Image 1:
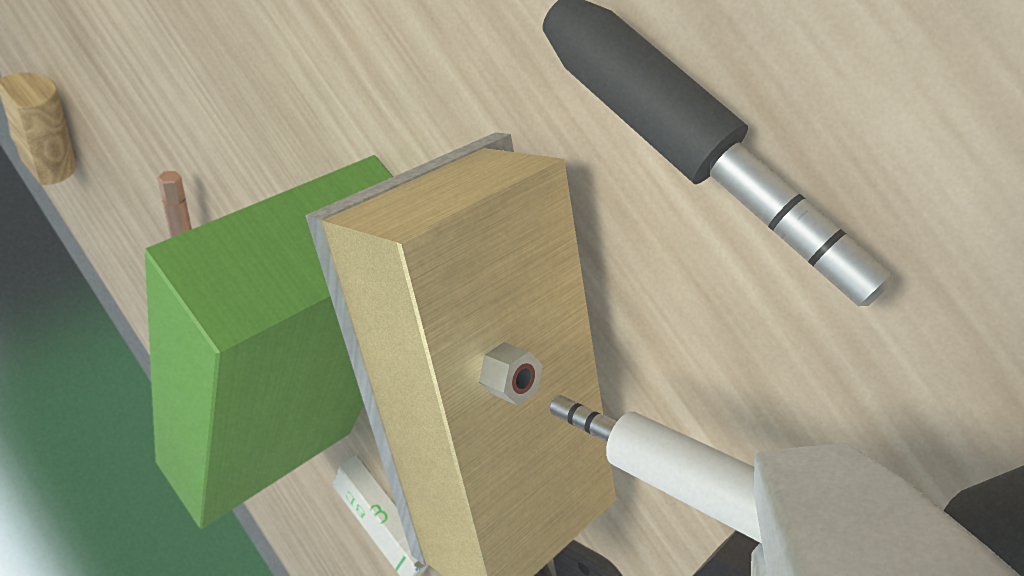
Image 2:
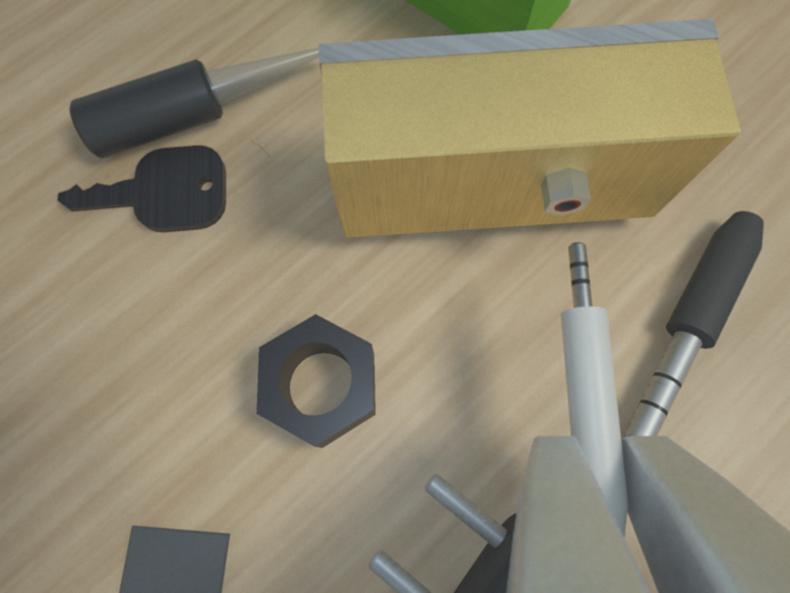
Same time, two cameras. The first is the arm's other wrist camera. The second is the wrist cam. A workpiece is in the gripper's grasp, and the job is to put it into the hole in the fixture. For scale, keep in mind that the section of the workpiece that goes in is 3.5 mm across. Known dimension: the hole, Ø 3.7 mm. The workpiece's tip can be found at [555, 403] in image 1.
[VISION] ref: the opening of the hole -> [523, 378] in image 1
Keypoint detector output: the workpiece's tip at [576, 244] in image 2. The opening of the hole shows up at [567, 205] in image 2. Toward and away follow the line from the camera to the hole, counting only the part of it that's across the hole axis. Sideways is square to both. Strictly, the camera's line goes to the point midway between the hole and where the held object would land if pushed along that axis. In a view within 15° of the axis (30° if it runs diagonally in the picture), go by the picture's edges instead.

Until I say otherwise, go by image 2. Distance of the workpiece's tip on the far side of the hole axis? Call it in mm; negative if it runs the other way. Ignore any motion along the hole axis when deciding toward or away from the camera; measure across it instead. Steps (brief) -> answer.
Image 2: leading end at [576, 244], hole at [567, 205]
Image 1: leading end at [555, 403], hole at [523, 378]
Let g be the gap along the axis, d the offset away from image 2's camera, and s the offset to the right in image 2
s ≈ 0.5 mm
In image 2 it looks 7.8 mm out along the axis: 0.92 g + 0.39 d = 7.8
In image 1 it looks 1.8 mm across the axis (down is positive): -0.91 d - 0.42 s = 1.8
Solving: g = 9.4 mm, d = -2.2 mm
Answer: -2.2

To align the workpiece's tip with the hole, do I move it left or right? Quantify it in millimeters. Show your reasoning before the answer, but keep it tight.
Leading end at [576, 244], hole at [567, 205]
Gap along the axis ≈ 9.4 mm
Pushed straight in, it lands at [569, 201]
Its miss has a component of 2.8 px right
Scale that way ≈ 5.12 px/mm
Offset = 2.8 / 5.12 = 0.5 mm
Answer: 0.5 mm left

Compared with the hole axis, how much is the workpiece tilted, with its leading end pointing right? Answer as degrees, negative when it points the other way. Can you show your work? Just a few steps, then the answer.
Leading end at [576, 244]
30 mm back along its center line: [591, 396]
If it were straight, that would be at [602, 396]
The difference has a component of 11.1 px left
At about 5.72 px/mm, that's 11.1 / 5.72 = 1.9 mm
Its tail end leans asin(1.9 / 30) = 4° that way, so its leading end points right
Answer: 4
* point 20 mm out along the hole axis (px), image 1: [615, 416]
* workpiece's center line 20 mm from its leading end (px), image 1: [657, 454]
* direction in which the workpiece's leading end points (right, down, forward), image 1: [-0.70, -0.27, 0.66]
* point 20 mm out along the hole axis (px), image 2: [583, 298]
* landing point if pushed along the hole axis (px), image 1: [514, 386]
